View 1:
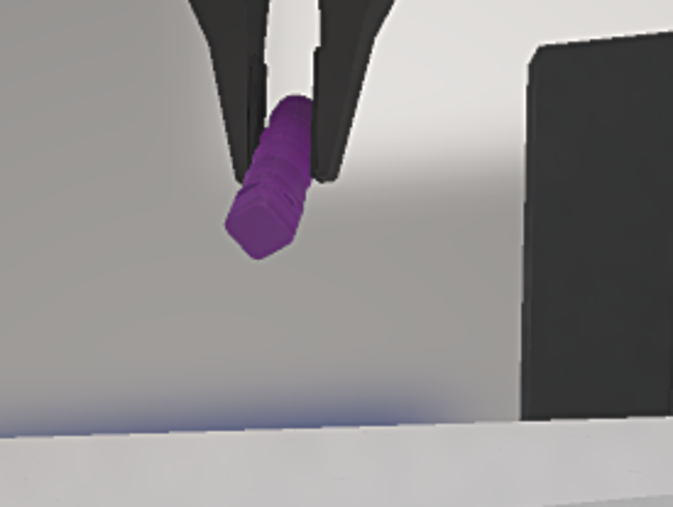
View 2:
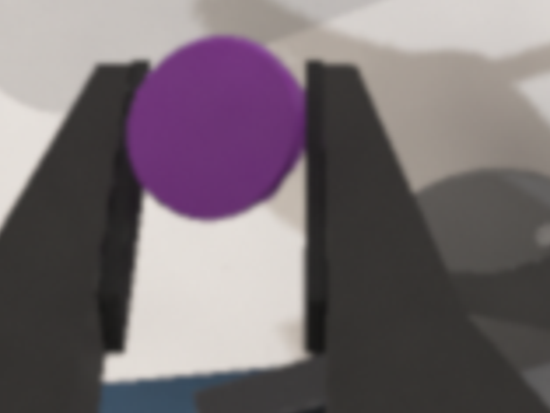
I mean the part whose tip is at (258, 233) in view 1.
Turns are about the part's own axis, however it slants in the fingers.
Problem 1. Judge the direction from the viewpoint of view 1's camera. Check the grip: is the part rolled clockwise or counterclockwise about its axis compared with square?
Counterclockwise
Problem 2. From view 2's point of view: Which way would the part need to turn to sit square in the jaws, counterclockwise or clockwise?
Counterclockwise
